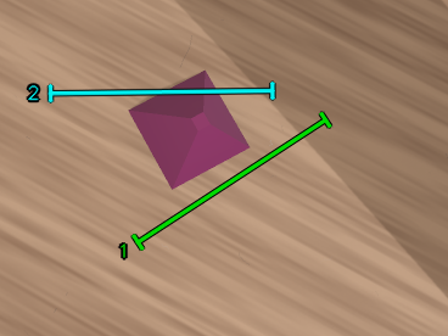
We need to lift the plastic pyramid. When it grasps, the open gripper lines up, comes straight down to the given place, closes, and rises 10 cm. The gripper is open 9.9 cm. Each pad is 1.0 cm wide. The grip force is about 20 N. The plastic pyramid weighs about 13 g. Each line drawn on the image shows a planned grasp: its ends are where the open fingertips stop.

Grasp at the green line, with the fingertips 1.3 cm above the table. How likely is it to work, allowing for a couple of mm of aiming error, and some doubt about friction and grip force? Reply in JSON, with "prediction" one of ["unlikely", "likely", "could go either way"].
{"prediction": "unlikely"}
